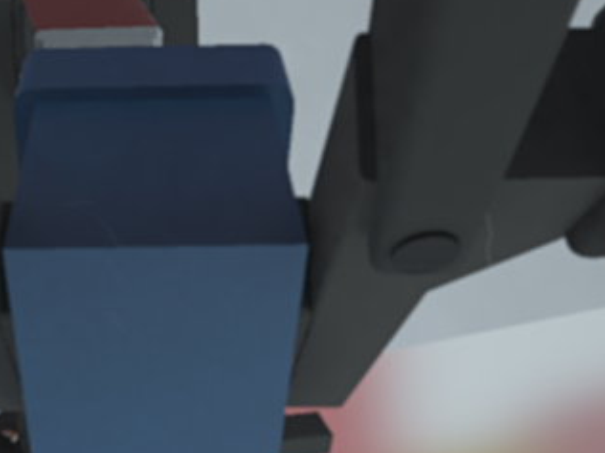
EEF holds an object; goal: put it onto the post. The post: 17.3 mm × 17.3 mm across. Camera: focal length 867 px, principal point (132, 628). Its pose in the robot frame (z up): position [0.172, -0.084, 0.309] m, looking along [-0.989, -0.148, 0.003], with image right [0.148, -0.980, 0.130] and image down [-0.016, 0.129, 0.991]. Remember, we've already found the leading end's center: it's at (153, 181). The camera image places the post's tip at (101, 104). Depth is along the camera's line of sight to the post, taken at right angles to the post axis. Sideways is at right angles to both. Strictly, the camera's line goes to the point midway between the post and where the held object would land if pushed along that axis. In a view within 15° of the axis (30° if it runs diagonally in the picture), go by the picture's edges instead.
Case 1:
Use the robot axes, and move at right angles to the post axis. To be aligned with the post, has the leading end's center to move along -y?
No

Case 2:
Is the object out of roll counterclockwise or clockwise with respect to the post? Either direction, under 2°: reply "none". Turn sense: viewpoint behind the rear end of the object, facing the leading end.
Counterclockwise

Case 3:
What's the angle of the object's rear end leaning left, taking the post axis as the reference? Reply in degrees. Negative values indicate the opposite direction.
11

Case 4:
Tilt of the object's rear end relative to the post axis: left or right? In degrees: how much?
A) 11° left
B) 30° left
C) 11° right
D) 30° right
A

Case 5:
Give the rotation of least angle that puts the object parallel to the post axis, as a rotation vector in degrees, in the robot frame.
[9, 0, -8]

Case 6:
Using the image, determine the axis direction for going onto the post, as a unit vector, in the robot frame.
[-0.64, 0.00, -0.77]

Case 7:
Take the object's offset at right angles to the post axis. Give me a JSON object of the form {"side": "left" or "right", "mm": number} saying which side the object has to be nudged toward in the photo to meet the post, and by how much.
{"side": "left", "mm": 2}

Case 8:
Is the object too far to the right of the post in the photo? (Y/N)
Y

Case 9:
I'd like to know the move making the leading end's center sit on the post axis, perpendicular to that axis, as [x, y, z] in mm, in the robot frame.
[0.1, 2.1, -0.1]

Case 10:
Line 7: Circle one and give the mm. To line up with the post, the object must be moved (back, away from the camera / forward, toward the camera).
Forward, toward the camera, 1 mm

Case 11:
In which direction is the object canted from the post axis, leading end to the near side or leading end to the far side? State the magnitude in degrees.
5° to the far side

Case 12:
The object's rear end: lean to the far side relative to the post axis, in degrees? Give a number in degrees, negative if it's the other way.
-5

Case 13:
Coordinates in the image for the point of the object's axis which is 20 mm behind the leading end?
(153, 263)

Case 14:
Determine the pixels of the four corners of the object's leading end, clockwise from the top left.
(21, 47), (285, 42), (260, 291), (46, 294)

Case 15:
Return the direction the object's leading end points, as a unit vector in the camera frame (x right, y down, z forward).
[0.01, -0.77, 0.64]

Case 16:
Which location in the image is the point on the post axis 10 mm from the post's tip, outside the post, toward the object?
(114, 133)

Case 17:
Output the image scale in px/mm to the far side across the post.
7.6

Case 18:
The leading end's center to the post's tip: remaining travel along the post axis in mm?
25 mm

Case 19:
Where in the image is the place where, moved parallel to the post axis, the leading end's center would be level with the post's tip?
(115, 105)

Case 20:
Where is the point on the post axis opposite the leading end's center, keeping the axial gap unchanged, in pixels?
(136, 181)
